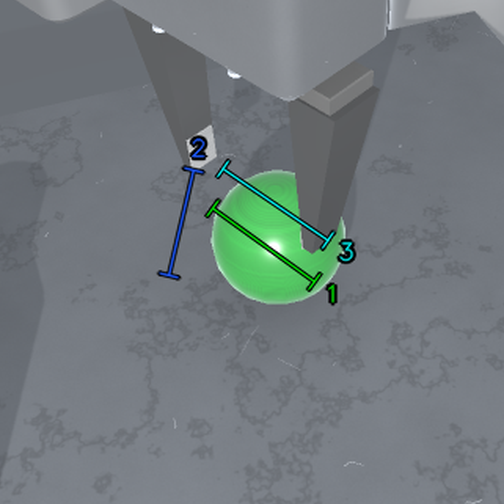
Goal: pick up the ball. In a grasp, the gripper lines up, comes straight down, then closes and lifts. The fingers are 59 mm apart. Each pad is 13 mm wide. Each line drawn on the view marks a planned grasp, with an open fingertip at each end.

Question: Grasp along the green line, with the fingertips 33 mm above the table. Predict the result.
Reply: It's held firmly, and lifts cleanly.
